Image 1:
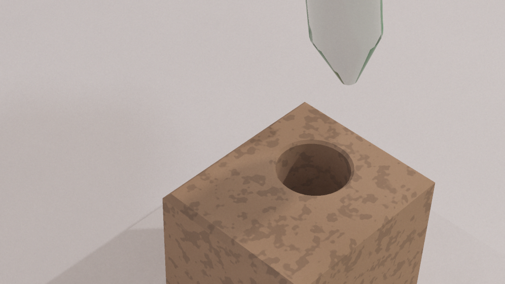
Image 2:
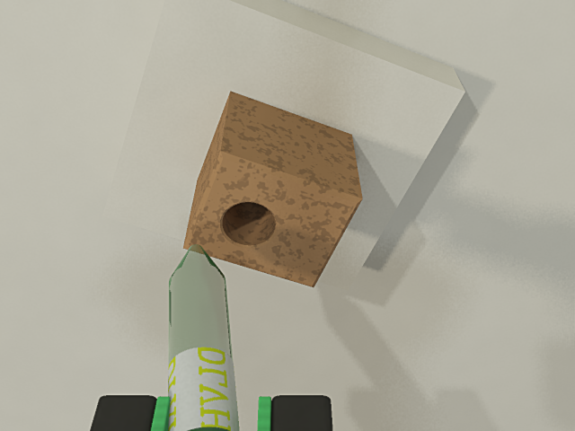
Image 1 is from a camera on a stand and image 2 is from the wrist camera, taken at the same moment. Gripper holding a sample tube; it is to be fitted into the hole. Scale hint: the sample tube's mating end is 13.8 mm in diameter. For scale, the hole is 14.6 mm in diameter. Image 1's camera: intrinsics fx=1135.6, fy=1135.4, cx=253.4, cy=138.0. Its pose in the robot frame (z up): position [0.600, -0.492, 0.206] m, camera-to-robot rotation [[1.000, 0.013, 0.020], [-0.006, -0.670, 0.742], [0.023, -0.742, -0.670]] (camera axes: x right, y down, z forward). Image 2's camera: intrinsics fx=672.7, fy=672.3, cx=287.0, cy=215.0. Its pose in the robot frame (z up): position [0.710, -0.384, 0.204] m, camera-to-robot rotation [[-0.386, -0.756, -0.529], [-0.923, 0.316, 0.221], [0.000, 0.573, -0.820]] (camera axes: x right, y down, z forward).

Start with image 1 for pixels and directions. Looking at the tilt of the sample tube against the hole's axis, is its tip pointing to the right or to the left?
Right
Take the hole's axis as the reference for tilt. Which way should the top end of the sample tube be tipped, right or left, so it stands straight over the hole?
It should be tipped right.
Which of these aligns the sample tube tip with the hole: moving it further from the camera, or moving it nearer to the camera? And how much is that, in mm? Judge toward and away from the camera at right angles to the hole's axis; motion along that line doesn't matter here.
12 mm nearer
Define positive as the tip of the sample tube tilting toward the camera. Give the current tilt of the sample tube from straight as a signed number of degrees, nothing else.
-6
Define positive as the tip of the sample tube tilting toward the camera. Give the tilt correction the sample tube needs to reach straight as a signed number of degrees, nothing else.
6
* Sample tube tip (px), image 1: (349, 78)
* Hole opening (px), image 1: (313, 166)
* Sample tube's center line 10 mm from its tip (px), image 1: (346, 40)
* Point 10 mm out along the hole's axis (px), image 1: (316, 128)
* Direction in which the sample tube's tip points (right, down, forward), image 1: [0.11, 0.68, 0.73]
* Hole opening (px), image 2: (248, 225)
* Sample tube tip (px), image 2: (195, 249)
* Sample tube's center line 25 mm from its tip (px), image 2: (199, 323)
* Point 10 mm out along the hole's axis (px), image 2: (247, 247)
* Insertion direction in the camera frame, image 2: [0.00, -0.57, 0.82]
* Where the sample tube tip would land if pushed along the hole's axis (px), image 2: (201, 220)
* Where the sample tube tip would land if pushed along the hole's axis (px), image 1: (344, 128)
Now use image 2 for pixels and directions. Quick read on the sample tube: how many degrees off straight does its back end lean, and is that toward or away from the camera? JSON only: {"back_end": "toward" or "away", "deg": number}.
{"back_end": "away", "deg": 4}
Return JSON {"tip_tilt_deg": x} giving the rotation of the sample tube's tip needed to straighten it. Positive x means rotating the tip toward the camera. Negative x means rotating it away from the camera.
{"tip_tilt_deg": -4}
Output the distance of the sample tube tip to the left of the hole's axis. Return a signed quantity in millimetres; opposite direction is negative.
13
